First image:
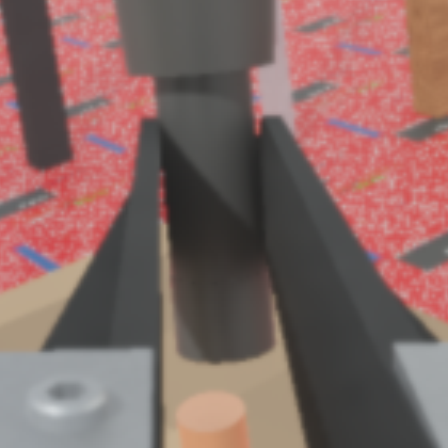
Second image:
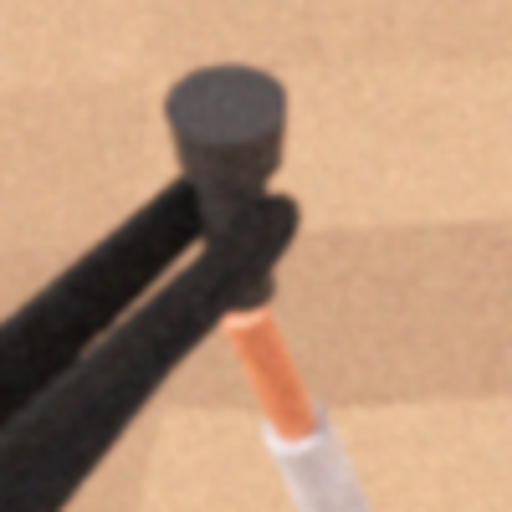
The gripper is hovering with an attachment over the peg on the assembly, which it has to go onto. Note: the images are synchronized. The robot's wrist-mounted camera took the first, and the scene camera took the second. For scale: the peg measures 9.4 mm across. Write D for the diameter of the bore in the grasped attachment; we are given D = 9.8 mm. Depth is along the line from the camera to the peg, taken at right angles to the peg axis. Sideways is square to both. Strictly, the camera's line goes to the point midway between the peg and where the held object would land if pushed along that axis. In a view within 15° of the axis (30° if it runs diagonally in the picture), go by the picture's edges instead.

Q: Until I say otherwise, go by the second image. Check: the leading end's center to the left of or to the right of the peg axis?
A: right
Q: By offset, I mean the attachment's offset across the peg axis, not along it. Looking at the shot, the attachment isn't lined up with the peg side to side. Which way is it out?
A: Right
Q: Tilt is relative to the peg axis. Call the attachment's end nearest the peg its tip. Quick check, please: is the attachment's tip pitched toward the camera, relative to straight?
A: Yes
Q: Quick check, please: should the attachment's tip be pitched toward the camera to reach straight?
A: No
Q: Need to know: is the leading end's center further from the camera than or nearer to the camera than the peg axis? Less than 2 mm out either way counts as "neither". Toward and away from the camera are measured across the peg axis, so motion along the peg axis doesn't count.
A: nearer
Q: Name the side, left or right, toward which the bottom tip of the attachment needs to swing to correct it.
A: right
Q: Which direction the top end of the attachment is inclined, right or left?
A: It is inclined to the right.
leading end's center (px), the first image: x=226, y=348
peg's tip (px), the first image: x=210, y=411
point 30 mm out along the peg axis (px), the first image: x=181, y=211
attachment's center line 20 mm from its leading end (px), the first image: x=213, y=201
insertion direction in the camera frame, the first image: [0.14, 0.95, 0.27]
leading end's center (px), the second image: x=241, y=291
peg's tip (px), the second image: x=242, y=309
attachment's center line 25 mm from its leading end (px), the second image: x=234, y=203
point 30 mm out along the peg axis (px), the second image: x=203, y=225
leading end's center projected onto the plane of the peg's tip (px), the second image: x=253, y=317
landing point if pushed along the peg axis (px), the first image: x=234, y=410
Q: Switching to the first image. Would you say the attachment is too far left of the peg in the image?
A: No
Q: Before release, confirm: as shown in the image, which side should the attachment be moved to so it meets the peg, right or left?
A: Left
